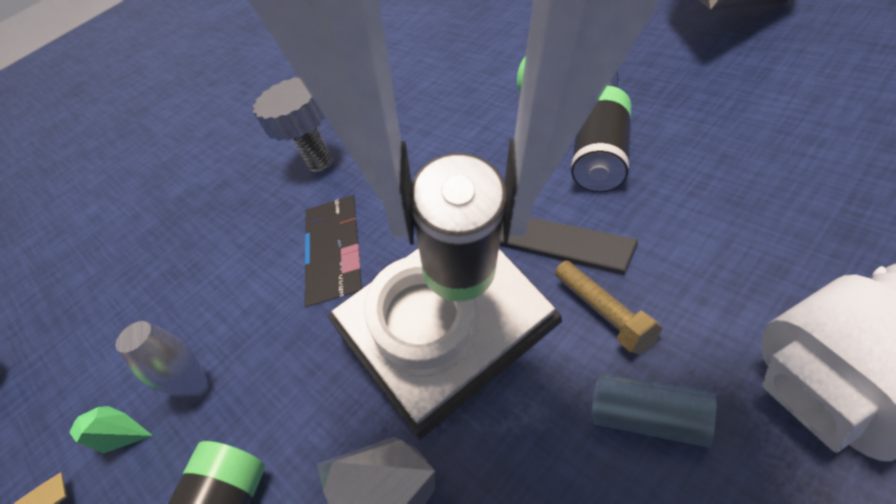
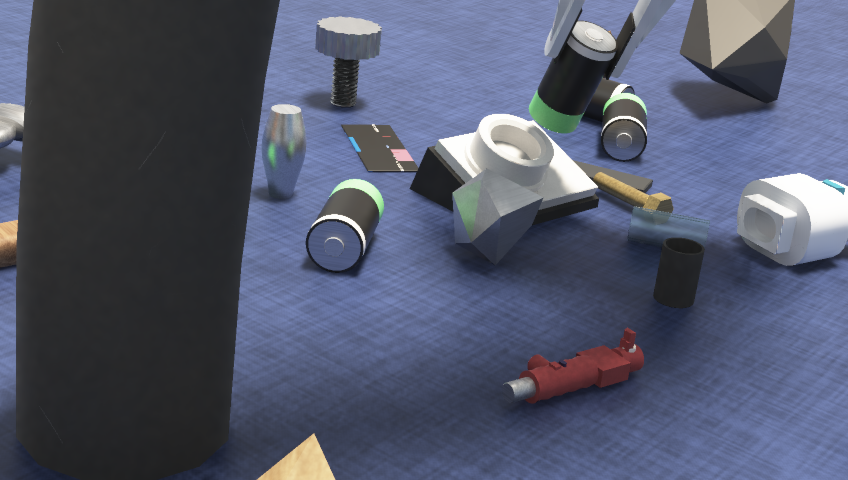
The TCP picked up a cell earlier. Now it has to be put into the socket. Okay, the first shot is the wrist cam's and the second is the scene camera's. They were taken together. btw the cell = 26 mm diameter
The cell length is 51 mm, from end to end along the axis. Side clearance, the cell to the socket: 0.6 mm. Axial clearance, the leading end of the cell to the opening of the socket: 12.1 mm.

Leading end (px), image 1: (459,266)
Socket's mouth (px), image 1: (419,305)
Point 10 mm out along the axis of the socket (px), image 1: (417,296)
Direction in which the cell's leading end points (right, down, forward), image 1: [0.02, 0.42, 0.91]
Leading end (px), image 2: (552,117)
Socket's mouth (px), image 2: (517,139)
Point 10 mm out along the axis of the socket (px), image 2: (524,123)
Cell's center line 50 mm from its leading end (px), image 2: (593,36)
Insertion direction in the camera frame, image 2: [-0.34, 0.72, 0.61]
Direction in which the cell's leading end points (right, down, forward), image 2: [-0.34, 0.72, 0.61]
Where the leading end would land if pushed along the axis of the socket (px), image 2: (543,135)
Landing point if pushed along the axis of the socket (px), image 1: (459,280)
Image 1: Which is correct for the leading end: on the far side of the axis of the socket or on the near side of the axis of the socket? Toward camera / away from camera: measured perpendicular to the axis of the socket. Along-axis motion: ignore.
Far side
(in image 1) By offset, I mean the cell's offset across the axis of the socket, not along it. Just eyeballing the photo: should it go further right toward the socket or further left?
It should go further left.
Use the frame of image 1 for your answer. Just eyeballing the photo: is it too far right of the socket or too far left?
It's too far right.
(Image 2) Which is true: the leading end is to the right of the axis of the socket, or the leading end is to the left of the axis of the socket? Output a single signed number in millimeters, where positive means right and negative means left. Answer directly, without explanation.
10.8
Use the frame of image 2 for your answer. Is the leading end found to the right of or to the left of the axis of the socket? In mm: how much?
Right, 10.8 mm
